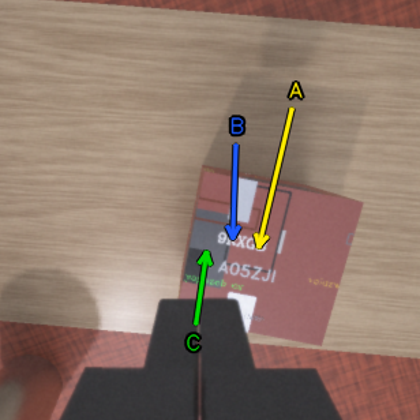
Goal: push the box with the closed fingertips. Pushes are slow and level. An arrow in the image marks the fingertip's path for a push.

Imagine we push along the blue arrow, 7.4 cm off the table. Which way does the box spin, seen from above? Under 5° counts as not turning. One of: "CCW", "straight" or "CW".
CCW

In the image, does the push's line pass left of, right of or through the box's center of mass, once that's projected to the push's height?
Left of it

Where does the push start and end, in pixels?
From [235, 145] to [232, 237]
